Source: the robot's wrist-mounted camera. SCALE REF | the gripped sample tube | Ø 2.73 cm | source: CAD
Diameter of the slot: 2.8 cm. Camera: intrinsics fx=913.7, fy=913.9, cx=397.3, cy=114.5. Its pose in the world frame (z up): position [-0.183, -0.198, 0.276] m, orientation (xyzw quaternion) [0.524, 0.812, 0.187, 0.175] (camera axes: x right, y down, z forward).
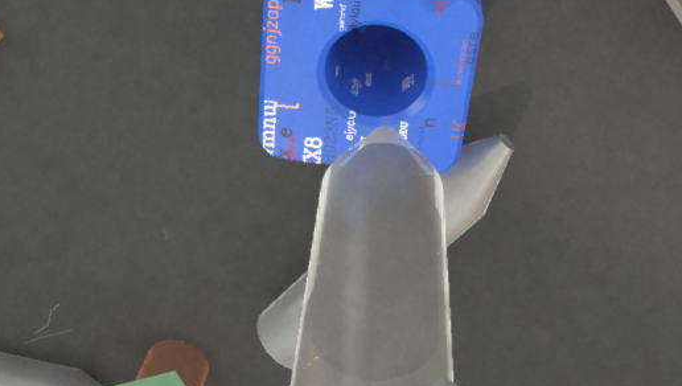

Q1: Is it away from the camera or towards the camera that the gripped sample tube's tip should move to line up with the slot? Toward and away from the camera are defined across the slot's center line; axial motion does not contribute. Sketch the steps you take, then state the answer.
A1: Tip at (385, 137), slot at (375, 75)
Gap along the axis ≈ 26.3 mm
Pushed straight in, it lands at (387, 87)
Its miss has a component of 11.2 px away from the camera
Scale that way ≈ 3.29 px/mm
Offset = 11.2 / 3.29 = 3.4 mm
Answer: Towards

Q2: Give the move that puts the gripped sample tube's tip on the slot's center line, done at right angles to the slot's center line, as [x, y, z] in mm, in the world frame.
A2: [-2.1, -4.3, 0.3]

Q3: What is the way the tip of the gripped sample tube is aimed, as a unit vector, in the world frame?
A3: [0.02, -0.07, -1.00]

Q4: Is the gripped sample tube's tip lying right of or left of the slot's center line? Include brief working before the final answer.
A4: Tip at (385, 137), slot at (375, 75)
Gap along the axis ≈ 26.3 mm
Pushed straight in, it lands at (387, 87)
Its miss has a component of 12.5 px right
Scale that way ≈ 3.72 px/mm
Offset = 12.5 / 3.72 = 3.4 mm
Answer: Right

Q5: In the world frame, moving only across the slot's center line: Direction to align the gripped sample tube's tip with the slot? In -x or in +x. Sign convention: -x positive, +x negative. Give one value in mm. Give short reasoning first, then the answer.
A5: Move right ≈ -3.4 mm, along [-0.33, 0.94, -0.07]
Move away from the camera ≈ -3.4 mm, along [0.94, 0.33, 0.00]
x: -3.4 × -0.33 + -3.4 × 0.94 = -2.1 mm
Answer: 2.1

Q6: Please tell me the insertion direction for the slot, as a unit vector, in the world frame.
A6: [0.02, -0.07, -1.00]

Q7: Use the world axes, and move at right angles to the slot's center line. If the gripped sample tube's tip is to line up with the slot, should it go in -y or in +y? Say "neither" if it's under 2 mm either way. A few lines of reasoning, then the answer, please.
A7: Move right ≈ -3.4 mm, along [-0.33, 0.94, -0.07]
Move away from the camera ≈ -3.4 mm, along [0.94, 0.33, 0.00]
y: -3.4 × 0.94 + -3.4 × 0.33 = -4.3 mm
Answer: -y

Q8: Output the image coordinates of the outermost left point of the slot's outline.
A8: (323, 71)

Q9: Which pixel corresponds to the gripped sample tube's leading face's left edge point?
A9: (371, 137)

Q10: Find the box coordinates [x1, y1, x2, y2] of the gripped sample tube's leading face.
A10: [371, 125, 398, 149]

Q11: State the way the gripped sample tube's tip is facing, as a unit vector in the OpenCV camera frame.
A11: [0.01, -0.49, 0.87]

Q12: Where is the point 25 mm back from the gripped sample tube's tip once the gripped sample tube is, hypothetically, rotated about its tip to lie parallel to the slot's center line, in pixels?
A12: (381, 196)

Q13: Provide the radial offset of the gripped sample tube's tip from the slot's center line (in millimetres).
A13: 4.8
